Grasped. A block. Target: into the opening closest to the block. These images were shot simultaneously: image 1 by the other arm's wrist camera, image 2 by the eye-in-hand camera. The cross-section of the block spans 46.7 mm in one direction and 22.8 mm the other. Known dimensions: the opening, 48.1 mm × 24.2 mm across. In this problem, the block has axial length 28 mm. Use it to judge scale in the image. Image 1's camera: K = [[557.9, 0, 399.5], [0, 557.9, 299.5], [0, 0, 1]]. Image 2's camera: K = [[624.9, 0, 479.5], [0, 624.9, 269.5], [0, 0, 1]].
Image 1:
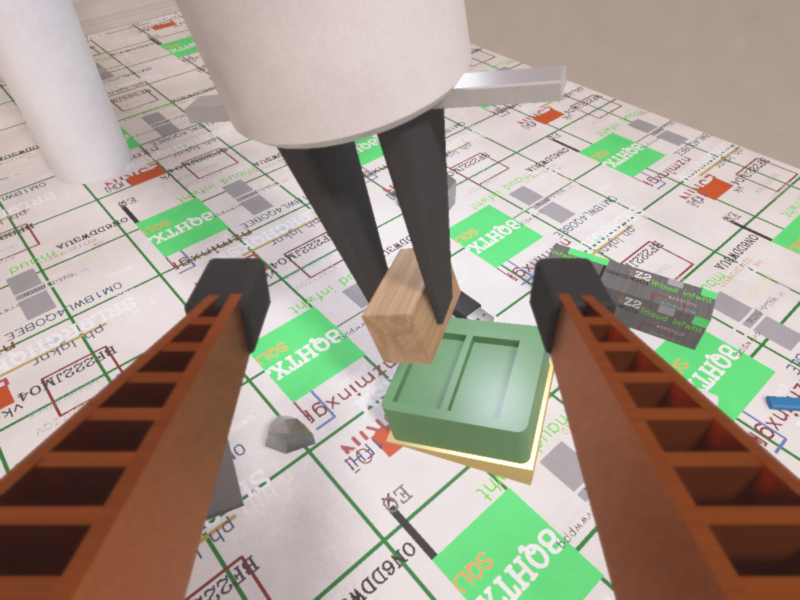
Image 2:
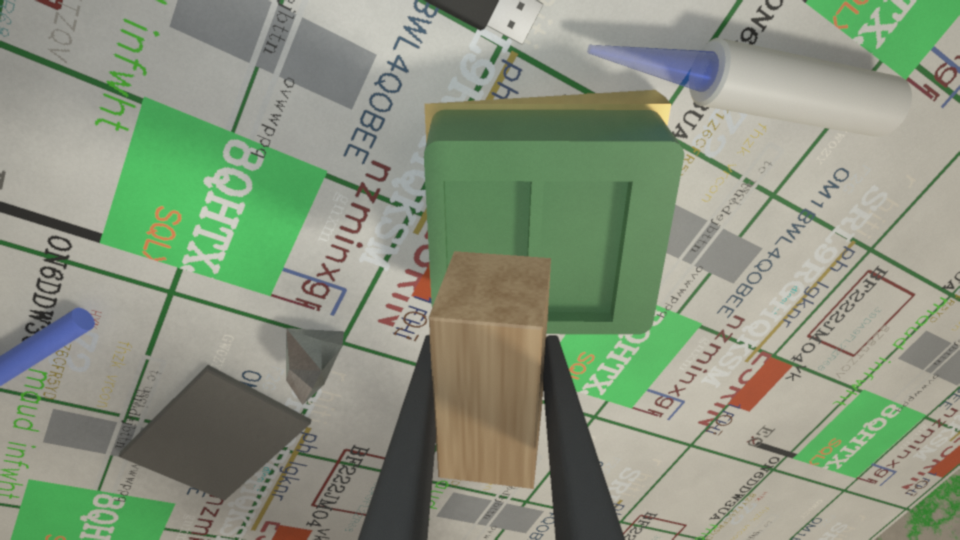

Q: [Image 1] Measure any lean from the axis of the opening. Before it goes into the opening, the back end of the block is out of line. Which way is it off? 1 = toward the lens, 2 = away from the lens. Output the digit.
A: 2

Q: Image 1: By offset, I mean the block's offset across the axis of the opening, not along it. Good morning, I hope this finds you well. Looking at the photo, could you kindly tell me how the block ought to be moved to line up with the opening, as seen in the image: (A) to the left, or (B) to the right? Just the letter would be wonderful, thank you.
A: A

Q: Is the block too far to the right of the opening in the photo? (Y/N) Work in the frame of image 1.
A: Y

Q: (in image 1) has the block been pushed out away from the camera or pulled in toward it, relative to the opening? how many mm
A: pulled in toward the camera, 4.6 mm

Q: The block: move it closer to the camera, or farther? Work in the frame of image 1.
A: Farther

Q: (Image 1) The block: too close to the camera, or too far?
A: Too close

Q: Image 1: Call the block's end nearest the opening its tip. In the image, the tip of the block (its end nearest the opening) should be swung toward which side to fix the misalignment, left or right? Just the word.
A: left
